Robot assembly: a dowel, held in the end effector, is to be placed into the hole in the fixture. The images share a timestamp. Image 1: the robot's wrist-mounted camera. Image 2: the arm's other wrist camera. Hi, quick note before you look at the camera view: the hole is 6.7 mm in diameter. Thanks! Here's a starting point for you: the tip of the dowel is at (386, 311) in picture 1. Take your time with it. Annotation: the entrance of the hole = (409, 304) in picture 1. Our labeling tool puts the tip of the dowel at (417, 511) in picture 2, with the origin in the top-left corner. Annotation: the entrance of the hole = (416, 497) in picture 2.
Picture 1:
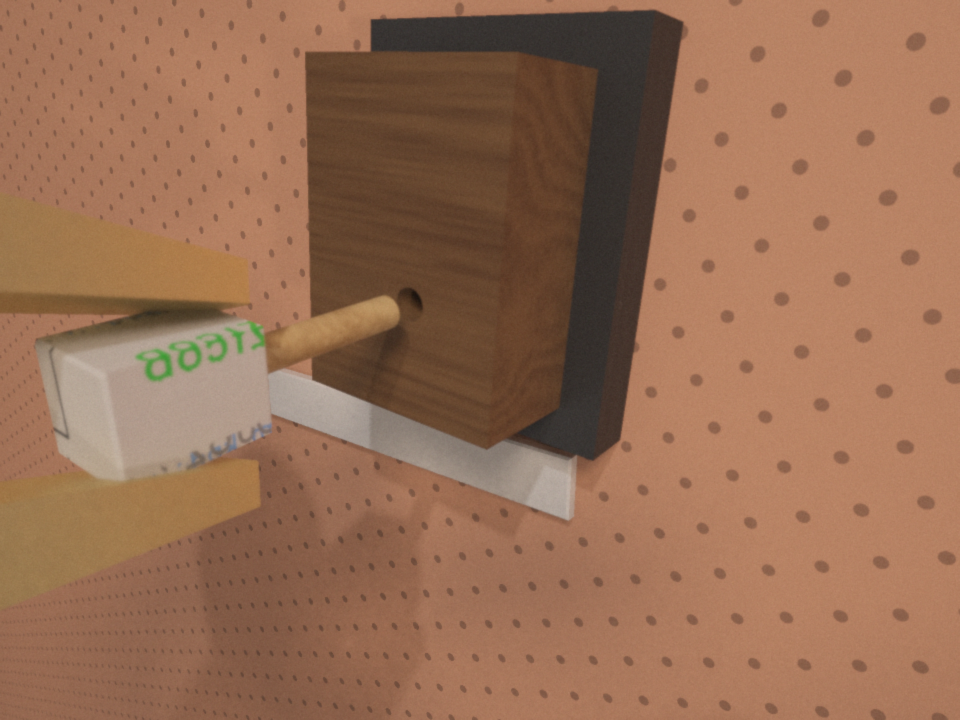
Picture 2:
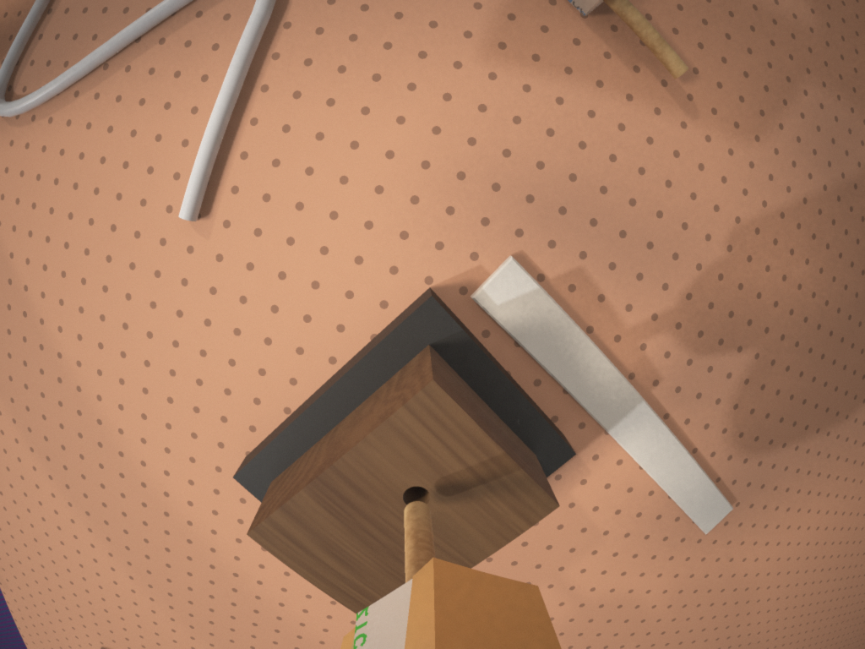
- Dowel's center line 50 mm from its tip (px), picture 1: (114, 405)
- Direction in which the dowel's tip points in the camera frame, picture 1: [0.58, -0.29, 0.76]
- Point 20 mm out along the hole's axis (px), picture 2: (417, 551)
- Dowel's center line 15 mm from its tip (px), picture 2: (419, 552)
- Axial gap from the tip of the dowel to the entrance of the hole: 0.62 cm
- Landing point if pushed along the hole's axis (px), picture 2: (417, 496)
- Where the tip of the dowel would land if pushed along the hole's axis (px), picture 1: (409, 305)

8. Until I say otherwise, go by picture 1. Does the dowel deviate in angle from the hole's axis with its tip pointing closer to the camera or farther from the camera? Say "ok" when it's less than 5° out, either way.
ok

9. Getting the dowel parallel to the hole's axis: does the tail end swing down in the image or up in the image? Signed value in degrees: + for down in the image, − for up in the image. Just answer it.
-3.2

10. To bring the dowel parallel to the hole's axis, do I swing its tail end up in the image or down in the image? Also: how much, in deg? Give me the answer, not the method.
Up, 3.2°

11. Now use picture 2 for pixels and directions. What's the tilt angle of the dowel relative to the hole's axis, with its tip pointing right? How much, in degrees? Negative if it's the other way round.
-1.3

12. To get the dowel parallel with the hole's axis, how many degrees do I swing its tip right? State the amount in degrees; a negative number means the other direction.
+1.3

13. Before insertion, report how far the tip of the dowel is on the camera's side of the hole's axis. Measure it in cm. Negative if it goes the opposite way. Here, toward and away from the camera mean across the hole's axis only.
+0.02

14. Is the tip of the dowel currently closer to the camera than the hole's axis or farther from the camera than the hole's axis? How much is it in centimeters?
Closer, 0.02 cm
